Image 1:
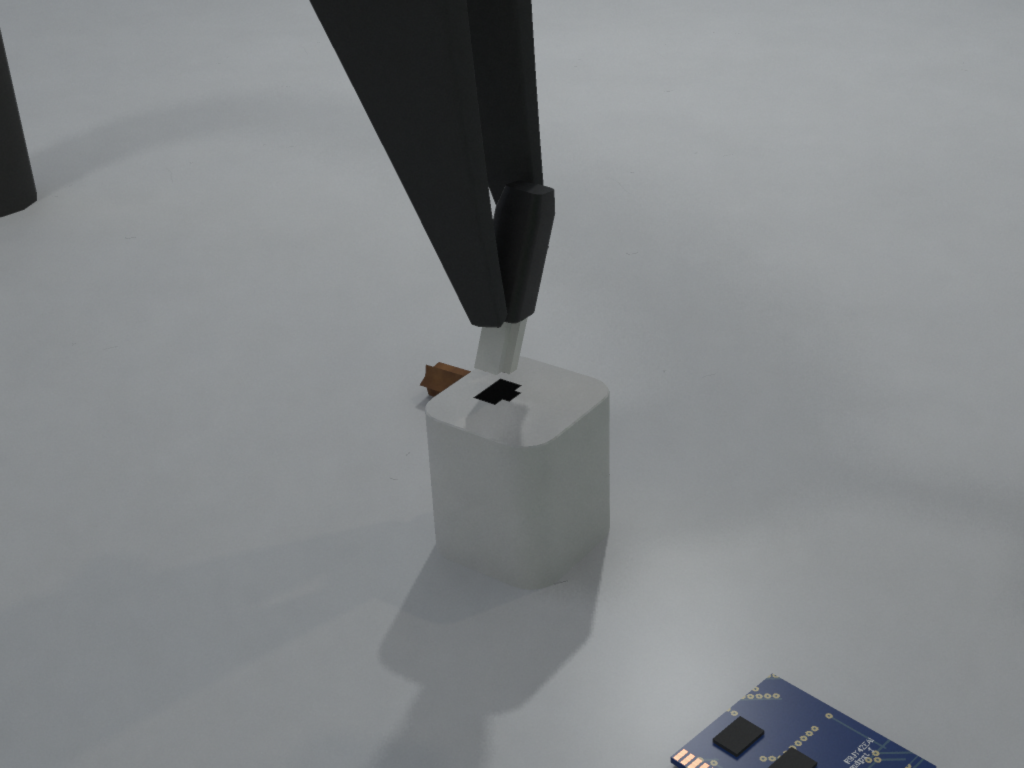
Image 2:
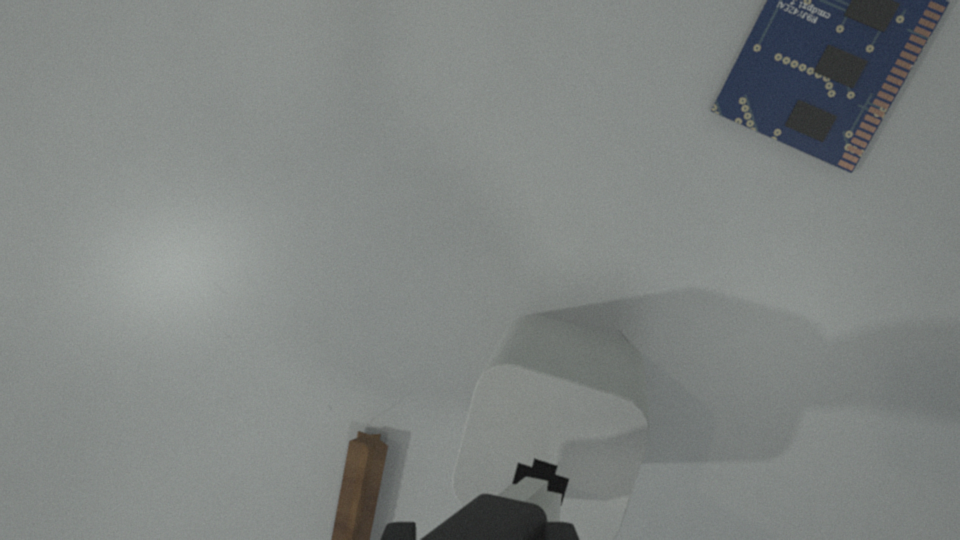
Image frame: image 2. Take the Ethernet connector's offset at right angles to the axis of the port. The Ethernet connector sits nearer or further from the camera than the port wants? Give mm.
Further, 1 mm.
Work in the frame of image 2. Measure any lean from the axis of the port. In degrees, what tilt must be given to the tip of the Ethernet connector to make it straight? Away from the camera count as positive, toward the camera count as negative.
-6°
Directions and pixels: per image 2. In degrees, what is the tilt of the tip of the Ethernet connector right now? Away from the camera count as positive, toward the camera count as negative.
+6°
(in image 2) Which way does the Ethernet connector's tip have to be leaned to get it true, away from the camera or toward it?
Toward
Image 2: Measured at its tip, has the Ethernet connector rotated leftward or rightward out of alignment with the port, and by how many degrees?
Rightward, 15°
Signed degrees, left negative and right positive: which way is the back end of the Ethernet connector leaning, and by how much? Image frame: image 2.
-15°
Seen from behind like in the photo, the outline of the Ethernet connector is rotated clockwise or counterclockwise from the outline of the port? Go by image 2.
counterclockwise
